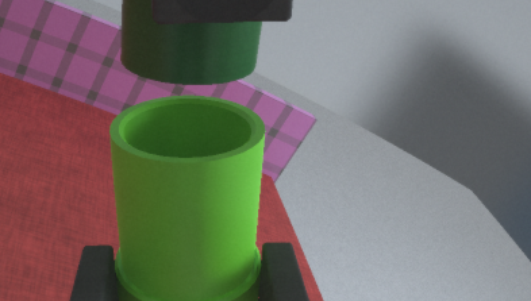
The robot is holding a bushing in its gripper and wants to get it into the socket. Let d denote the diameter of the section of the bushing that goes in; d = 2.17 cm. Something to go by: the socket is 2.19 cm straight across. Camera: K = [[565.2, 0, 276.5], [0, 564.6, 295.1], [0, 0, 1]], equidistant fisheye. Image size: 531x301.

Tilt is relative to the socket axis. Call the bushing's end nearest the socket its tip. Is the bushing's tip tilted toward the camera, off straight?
No.
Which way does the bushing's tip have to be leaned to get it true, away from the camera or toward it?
Toward
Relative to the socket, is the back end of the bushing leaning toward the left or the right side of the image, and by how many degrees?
Toward the right side, 3 degrees
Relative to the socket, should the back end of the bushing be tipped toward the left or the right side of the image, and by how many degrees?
Toward the left side, 3 degrees
